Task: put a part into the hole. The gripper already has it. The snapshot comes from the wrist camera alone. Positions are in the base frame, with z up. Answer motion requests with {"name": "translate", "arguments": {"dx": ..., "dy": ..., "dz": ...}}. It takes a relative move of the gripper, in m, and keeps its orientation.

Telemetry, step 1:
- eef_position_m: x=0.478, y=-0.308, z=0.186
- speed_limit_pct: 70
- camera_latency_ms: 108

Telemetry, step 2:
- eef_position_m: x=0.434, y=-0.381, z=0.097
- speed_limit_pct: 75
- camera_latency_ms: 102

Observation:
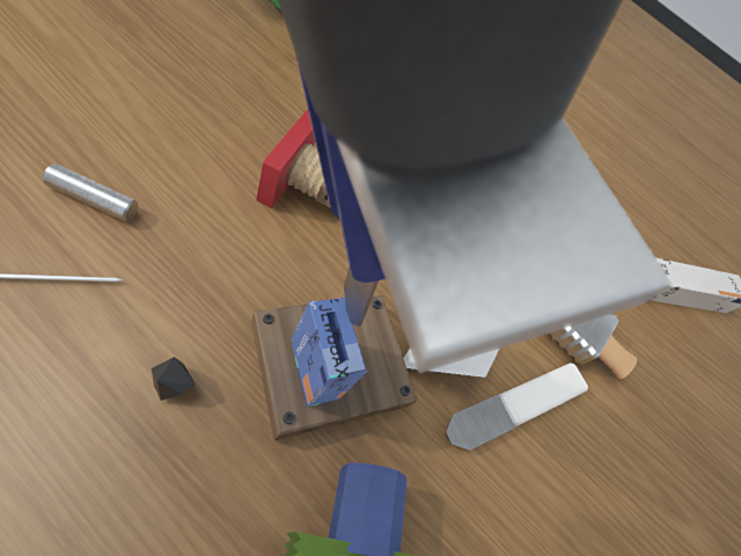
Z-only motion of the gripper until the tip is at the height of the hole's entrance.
{"name": "translate", "arguments": {"dx": 0.000, "dy": 0.000, "dz": -0.001}}
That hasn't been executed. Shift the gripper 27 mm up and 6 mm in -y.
{"name": "translate", "arguments": {"dx": 0.000, "dy": -0.006, "dz": 0.027}}
